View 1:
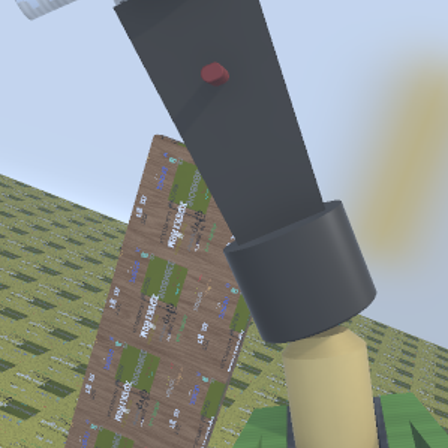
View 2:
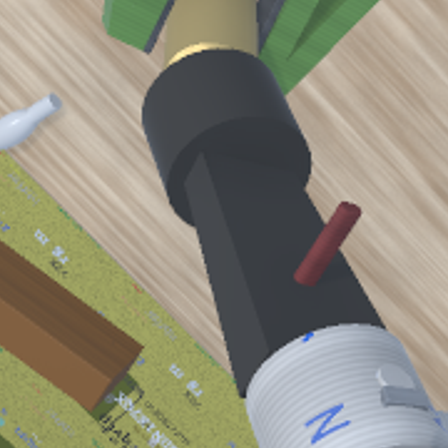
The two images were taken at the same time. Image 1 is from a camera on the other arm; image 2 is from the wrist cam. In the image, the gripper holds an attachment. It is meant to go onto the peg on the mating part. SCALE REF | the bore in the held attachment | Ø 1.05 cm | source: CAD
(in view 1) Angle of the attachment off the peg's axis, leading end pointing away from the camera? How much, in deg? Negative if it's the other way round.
+5

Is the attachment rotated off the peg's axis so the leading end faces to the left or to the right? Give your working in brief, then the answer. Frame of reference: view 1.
Leading end at (319, 316)
30 mm back along its center line: (210, 55)
If it were straight, that would be at (281, 38)
The difference has a component of 71.8 px to the left
At about 9.61 px/mm, that's 71.8 / 9.61 = 7.5 mm
Its back end leans asin(7.5 / 30) = 14° that way, so its leading end points to the right
So: Right
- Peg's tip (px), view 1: (321, 331)
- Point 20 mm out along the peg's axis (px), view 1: (297, 153)
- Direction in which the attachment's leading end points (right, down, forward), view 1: [0.38, 0.89, 0.27]
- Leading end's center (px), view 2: (210, 106)
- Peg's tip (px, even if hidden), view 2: (210, 96)
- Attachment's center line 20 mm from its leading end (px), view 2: (267, 241)
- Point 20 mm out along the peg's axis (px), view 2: (208, 225)
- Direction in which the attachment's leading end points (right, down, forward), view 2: [-0.32, -0.72, 0.62]
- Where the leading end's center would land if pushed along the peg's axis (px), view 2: (210, 96)
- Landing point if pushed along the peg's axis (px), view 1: (321, 331)

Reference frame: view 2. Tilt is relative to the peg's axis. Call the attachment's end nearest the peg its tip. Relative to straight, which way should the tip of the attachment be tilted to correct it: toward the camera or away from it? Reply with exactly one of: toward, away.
away

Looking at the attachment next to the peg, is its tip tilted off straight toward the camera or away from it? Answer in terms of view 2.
Its tip is tilted off toward the camera.
